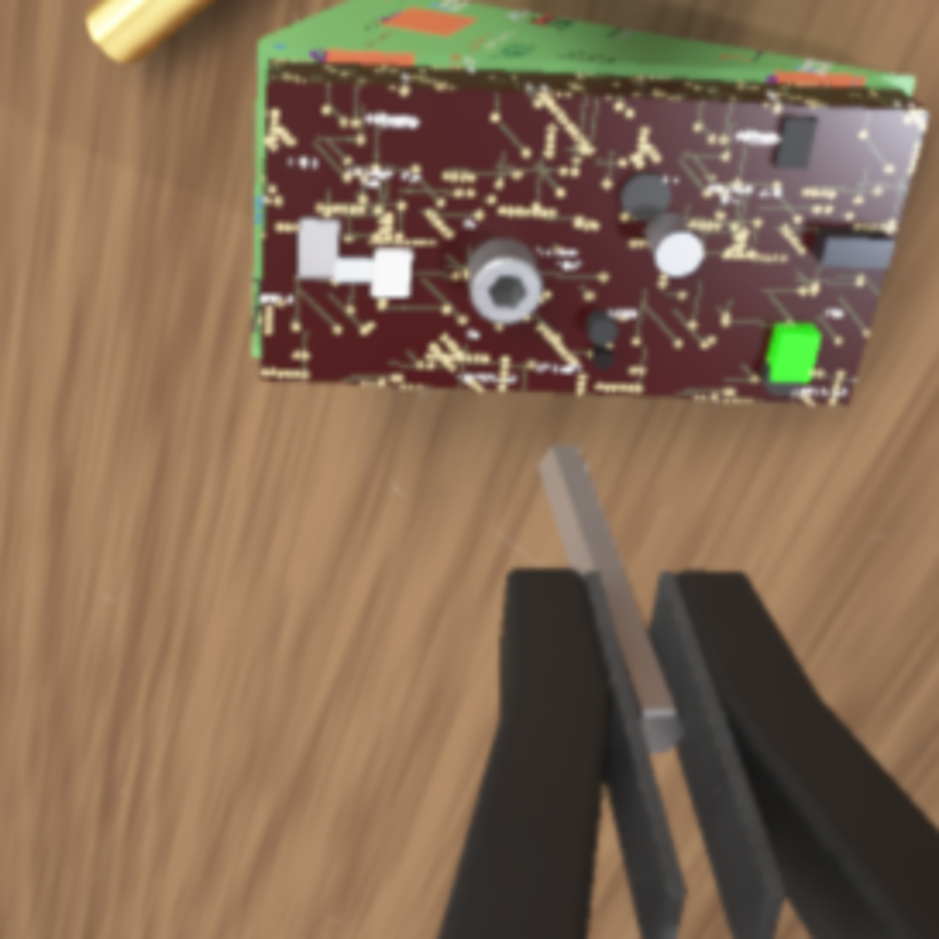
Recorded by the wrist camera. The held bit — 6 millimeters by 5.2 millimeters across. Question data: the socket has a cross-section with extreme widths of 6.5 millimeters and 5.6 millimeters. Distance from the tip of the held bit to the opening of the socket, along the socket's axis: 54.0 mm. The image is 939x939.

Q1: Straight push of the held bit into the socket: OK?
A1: No. Swing the held bit's rear end 2 deg to the left, pivoting on its tip. Move the held bit 1.2 mm to the left and 3.1 mm away from the viewer. Then guide it straight in.
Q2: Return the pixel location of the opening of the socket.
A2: [507, 292]
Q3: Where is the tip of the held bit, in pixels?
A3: [561, 462]
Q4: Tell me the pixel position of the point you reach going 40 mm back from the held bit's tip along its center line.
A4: [641, 693]
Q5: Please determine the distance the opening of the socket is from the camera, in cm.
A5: 21.2 cm
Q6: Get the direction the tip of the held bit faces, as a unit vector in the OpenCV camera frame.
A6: [-0.04, -0.49, 0.87]
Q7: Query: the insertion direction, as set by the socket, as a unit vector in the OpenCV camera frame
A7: [0.00, -0.49, 0.87]
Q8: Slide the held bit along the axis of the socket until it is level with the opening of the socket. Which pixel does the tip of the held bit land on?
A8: [510, 273]
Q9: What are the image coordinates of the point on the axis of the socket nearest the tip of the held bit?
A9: [557, 485]
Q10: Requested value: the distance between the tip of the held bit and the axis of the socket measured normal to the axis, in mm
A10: 3.3 mm
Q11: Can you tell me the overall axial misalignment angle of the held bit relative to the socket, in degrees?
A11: 2 deg
